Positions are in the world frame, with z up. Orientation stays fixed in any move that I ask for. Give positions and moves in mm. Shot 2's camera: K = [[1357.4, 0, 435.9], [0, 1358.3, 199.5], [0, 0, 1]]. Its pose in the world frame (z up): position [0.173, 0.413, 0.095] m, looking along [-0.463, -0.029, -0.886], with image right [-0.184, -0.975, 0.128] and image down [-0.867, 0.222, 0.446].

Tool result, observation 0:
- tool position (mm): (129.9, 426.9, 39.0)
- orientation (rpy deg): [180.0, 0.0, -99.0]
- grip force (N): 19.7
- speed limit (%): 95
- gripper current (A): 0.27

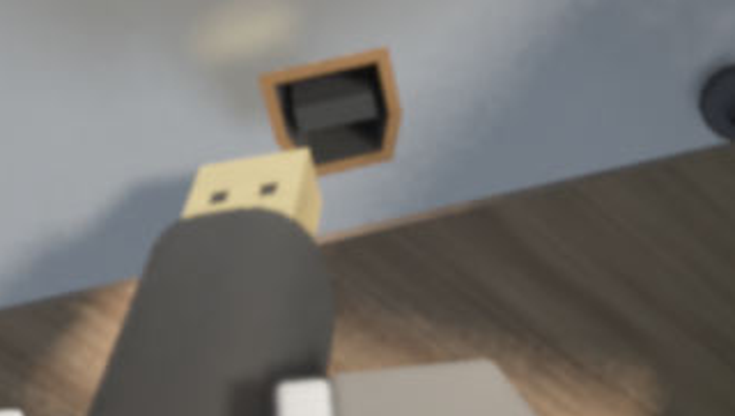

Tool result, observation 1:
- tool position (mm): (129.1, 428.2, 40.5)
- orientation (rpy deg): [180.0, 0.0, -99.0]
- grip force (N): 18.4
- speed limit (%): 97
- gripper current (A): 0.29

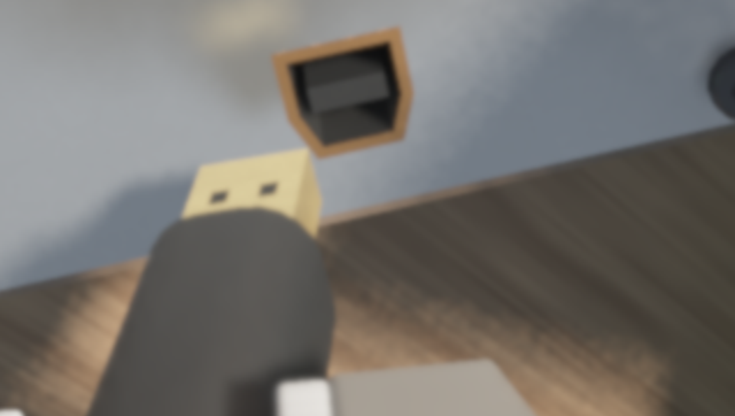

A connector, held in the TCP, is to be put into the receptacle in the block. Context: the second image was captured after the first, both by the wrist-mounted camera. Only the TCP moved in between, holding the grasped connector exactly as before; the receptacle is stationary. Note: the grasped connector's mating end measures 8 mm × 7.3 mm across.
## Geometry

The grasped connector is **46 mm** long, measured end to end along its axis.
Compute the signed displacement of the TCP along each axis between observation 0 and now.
(-0.8, 1.3, 1.5)
